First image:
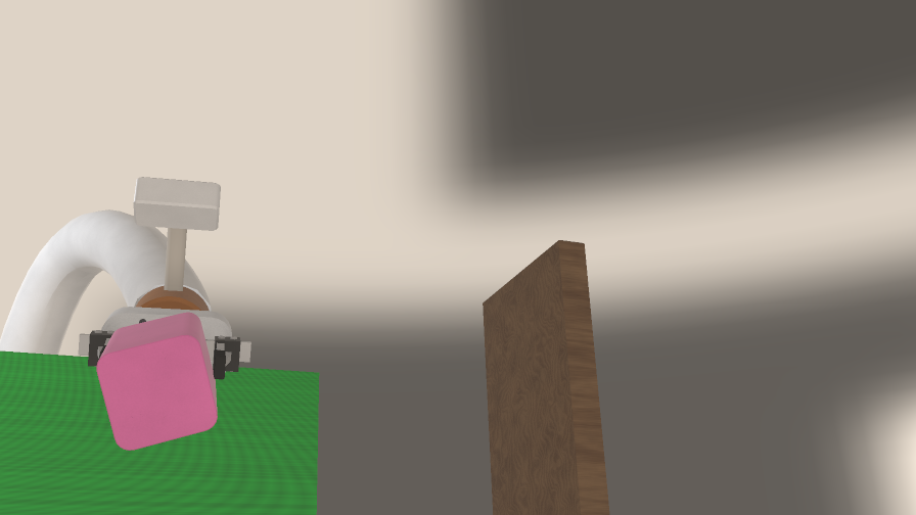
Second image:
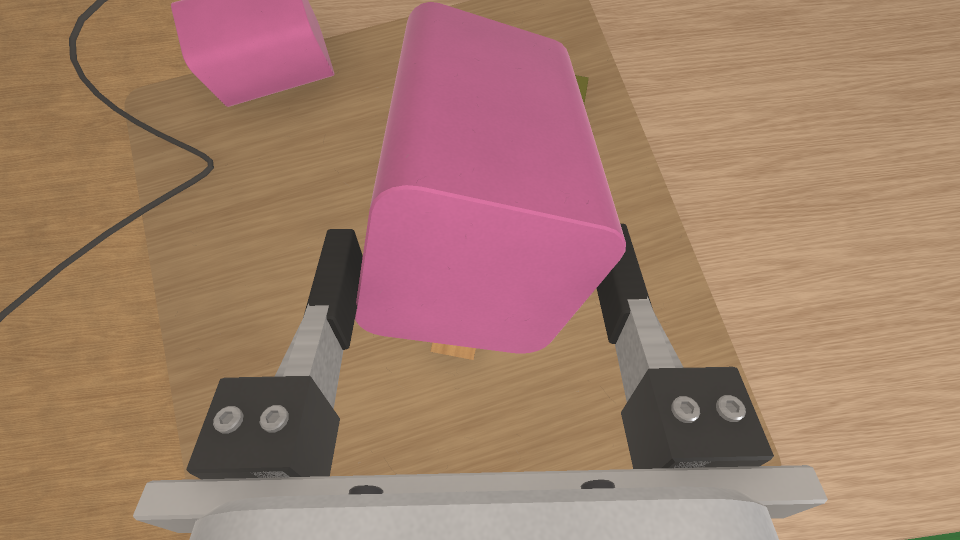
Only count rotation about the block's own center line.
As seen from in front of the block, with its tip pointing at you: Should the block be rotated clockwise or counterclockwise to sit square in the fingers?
Clockwise
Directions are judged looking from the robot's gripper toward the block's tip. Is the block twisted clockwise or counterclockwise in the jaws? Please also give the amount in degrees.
17° clockwise
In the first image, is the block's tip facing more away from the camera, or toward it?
Toward
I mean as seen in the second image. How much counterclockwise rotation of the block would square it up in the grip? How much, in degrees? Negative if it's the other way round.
+17
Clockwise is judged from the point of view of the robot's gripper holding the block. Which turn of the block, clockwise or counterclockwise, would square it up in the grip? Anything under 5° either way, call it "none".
Counterclockwise
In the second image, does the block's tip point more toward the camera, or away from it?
Away
